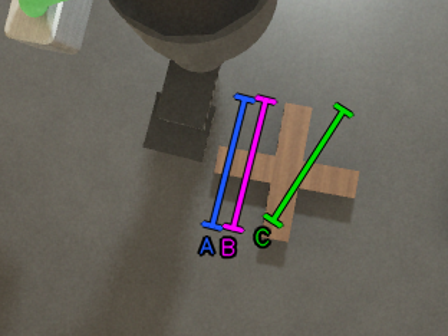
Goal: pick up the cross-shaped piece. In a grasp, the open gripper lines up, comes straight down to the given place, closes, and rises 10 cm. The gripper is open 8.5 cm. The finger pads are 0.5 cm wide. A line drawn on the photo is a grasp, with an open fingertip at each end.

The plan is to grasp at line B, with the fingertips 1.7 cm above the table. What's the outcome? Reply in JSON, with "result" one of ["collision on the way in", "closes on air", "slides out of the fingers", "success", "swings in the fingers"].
{"result": "success"}
